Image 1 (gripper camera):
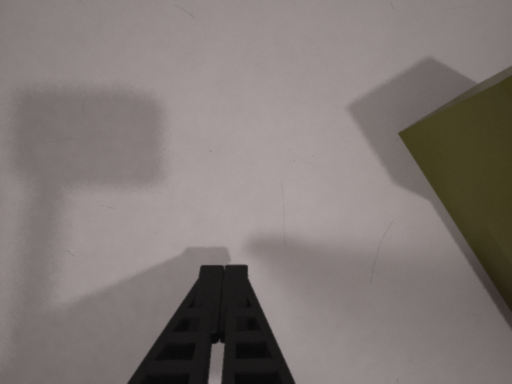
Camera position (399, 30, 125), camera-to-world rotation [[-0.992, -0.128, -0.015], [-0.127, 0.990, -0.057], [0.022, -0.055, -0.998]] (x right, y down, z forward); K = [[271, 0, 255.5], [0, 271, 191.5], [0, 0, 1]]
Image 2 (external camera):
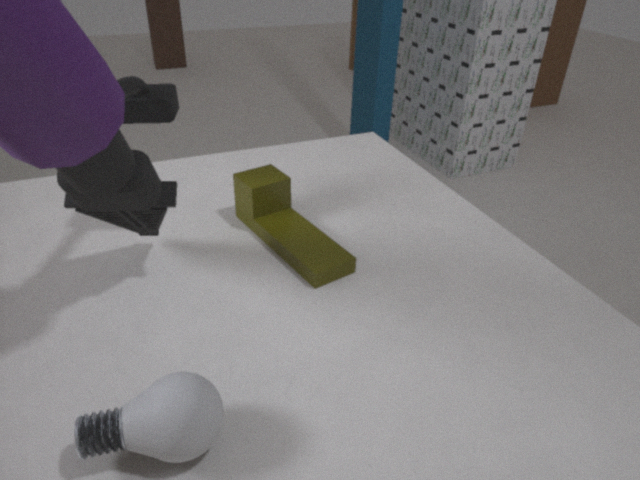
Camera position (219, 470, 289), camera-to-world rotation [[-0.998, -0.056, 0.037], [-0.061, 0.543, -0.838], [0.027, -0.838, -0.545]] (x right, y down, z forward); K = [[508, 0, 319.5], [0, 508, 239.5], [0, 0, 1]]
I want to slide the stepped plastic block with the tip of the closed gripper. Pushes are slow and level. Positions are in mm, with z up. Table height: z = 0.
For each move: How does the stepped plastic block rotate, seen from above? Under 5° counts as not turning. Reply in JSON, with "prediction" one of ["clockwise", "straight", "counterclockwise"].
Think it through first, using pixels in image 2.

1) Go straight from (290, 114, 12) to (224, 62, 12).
Center of mass: (280, 218)
Path: (256, 278) to (332, 250)
Looking along the push, its line passes 70 mm right of the center of mass.
Pushing on the right turns it counterclockwise.
Answer: {"prediction": "counterclockwise"}
